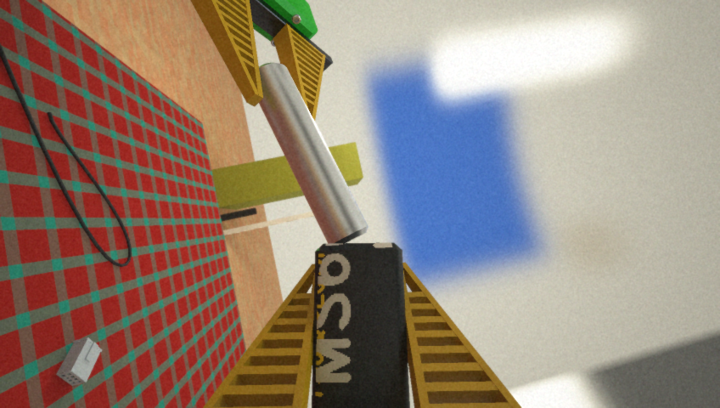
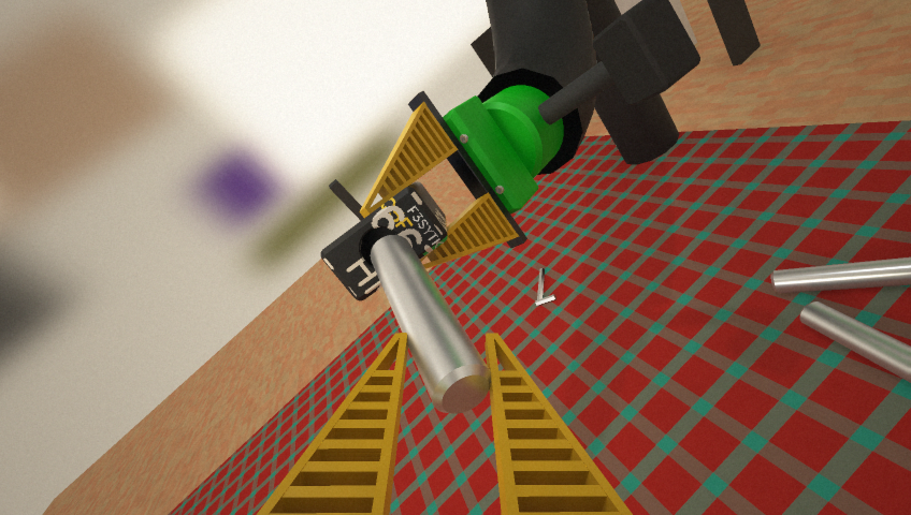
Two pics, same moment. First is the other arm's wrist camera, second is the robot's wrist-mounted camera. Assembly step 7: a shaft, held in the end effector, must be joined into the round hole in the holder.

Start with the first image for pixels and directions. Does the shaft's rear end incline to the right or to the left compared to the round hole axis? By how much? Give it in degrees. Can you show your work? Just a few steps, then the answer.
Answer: Tip at [351, 240]
50 mm back along its center line: [296, 132]
If it were straight, that would be at [350, 125]
The difference has a component of 52.3 px to the left
At about 2.35 px/mm, that's 52.3 / 2.35 = 22.3 mm
Its rear end leans asin(22.3 / 50) = 26° that way, so its tip points to the right
=> Left, 26 degrees
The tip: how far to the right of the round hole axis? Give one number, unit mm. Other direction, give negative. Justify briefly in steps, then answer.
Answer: Tip at [351, 240], round hole at [358, 250]
Gap along the axis ≈ 3.7 mm
Pushed straight in, it lands at [351, 250]
Its miss has a component of 7.0 px to the left
Scale that way ≈ 2.53 px/mm
Offset = 7.0 / 2.53 = 2.8 mm
=> -2.8
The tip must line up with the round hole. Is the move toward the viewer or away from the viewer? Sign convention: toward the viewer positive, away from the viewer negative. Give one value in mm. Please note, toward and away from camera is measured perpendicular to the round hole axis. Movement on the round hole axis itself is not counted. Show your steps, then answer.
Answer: The first image: tip at [351, 240], round hole at [358, 250]
The second image: tip at [390, 251], round hole at [381, 248]
Let g be the gap along the axis, d the offset away from the first image's camera, and s the offset to the right in the first image
s ≈ -2.8 mm
In the first image it looks 4.0 mm out along the axis: 0.99 g - 0.1 d = 4.0
In the second image it looks -1.1 mm out along the axis: 0.25 g + 0.93 d - 0.28 s = -1.1
Solving: g = 3.7 mm, d = -3.0 mm
=> -3.0
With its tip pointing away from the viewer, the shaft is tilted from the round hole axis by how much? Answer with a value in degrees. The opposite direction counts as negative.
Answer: 7
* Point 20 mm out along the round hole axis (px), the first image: [357, 202]
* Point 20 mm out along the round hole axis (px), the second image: [373, 259]
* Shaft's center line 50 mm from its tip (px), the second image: [429, 325]
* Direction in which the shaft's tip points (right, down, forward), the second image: [-0.38, -0.46, 0.80]
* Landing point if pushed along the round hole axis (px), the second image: [391, 249]
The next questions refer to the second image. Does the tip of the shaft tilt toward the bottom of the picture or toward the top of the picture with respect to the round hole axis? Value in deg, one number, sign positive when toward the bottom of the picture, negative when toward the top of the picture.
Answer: -17
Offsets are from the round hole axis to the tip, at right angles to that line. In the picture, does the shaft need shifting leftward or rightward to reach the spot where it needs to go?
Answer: It needs shifting leftward.
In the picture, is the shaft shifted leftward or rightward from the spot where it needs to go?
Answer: It's shifted rightward.
